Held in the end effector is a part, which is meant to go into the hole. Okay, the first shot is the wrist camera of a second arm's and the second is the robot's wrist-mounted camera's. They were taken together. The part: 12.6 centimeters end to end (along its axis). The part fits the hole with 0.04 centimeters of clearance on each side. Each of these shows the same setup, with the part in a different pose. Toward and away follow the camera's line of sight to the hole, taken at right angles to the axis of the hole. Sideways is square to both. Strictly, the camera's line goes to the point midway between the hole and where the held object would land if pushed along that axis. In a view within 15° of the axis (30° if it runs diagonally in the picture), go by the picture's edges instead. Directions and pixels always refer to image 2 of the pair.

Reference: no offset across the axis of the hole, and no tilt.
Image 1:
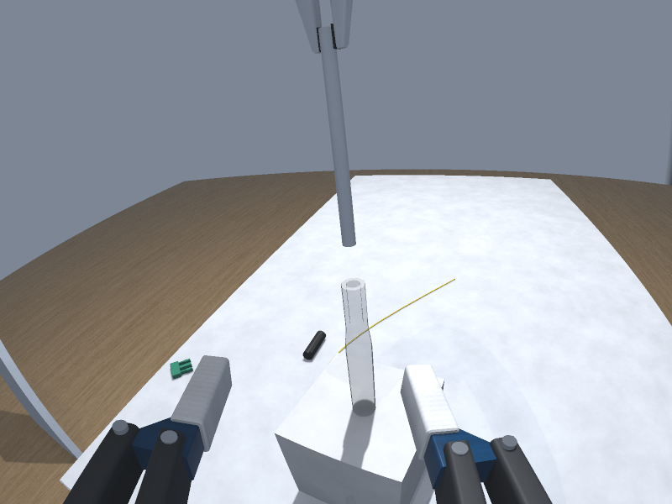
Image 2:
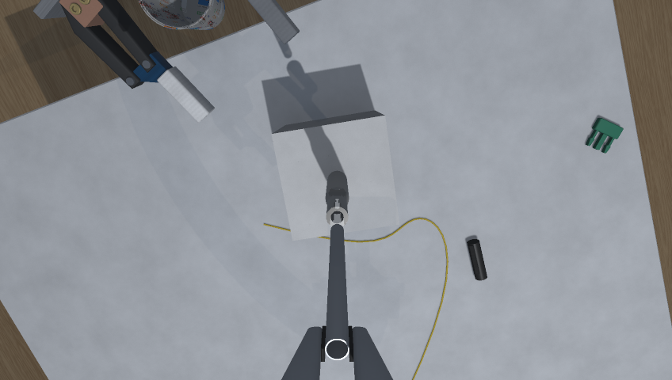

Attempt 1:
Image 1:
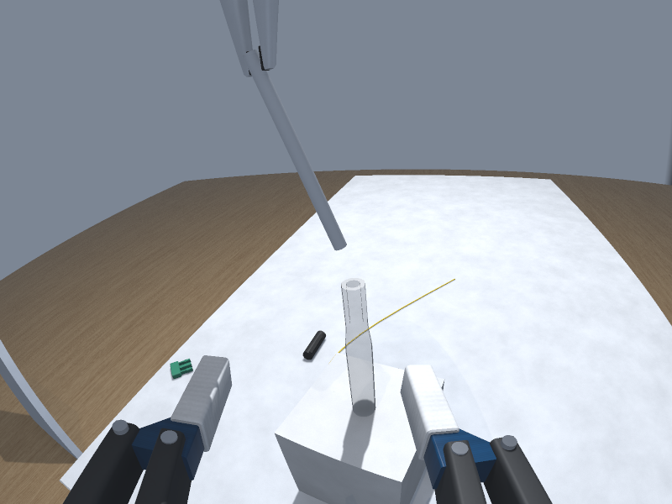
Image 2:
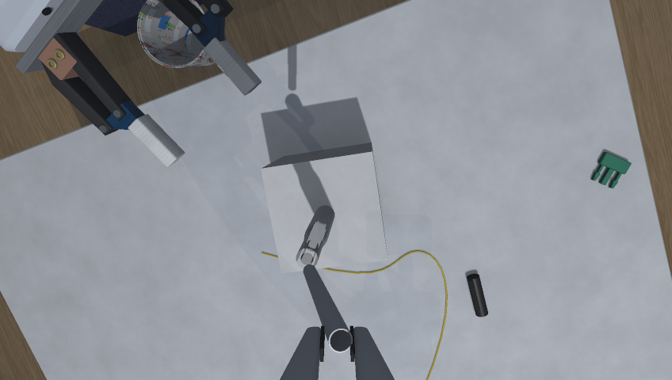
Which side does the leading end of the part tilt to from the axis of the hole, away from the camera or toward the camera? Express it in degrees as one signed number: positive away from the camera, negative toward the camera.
15
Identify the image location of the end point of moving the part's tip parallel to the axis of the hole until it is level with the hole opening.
[314, 256]

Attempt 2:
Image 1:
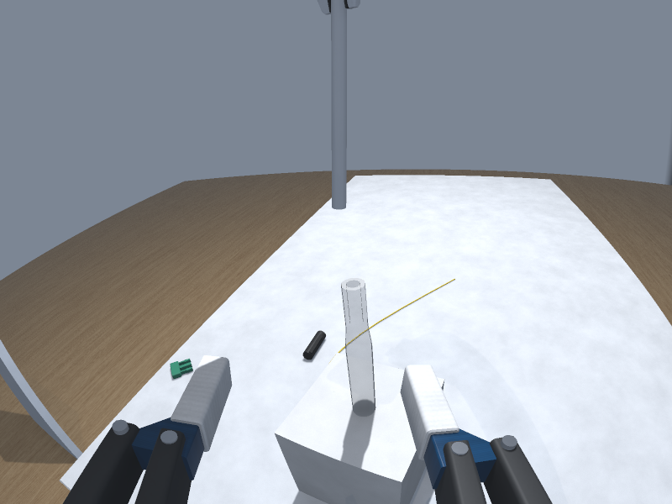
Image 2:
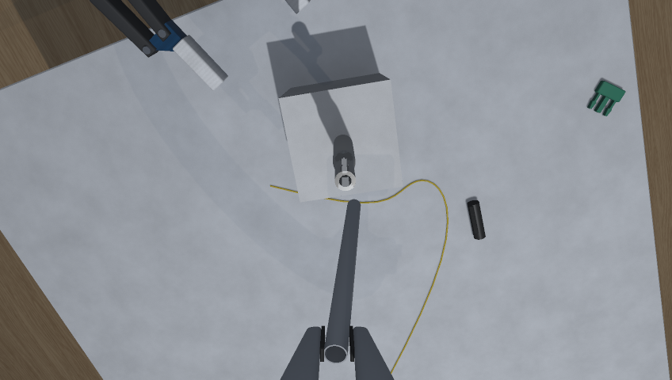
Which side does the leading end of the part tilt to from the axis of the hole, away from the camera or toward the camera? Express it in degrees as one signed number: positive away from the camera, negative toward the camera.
-3
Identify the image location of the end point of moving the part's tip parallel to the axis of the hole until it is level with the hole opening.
[351, 180]

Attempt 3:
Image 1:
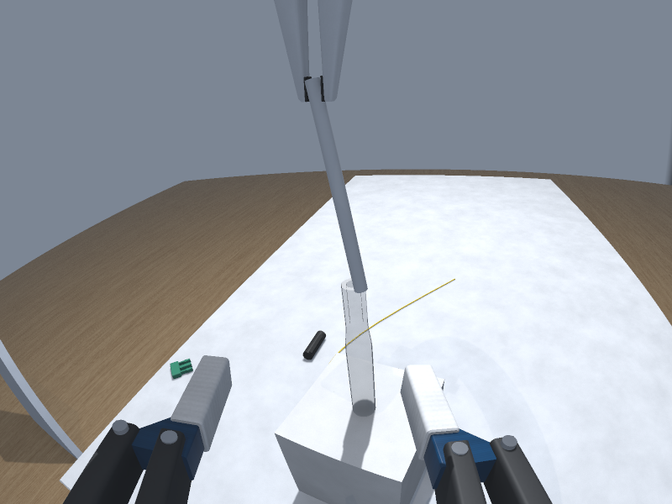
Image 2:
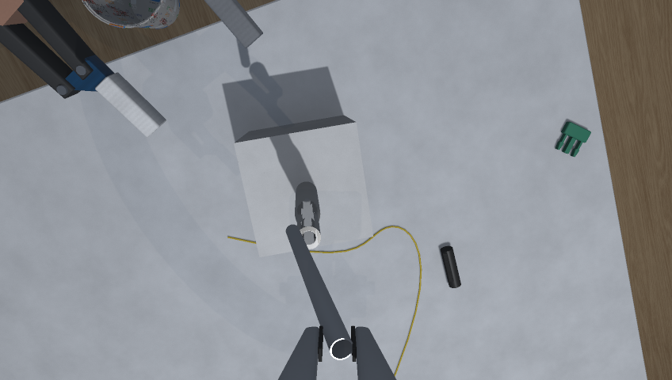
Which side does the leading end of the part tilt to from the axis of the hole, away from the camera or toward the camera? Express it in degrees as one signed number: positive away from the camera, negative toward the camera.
0
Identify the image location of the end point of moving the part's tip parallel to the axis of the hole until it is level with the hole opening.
[292, 229]

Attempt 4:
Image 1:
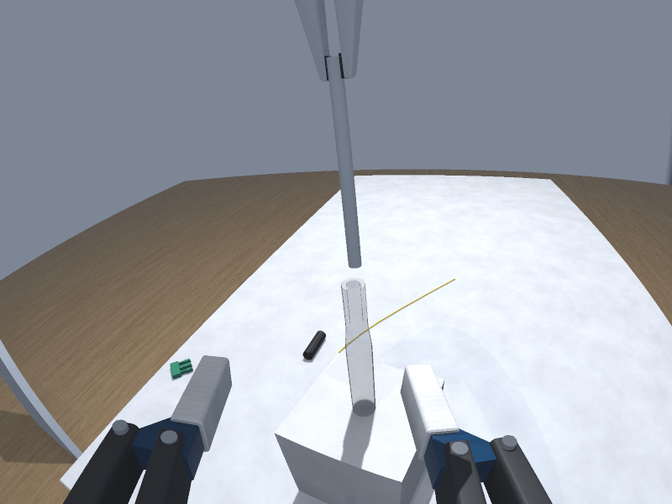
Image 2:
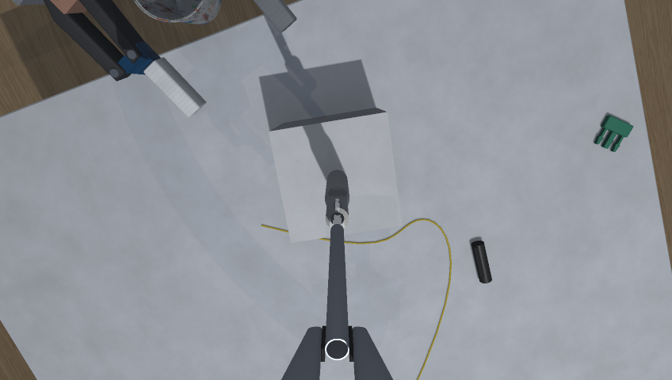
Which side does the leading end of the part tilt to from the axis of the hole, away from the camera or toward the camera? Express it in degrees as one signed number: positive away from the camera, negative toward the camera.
0
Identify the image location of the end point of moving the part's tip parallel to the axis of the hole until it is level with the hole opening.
[337, 224]
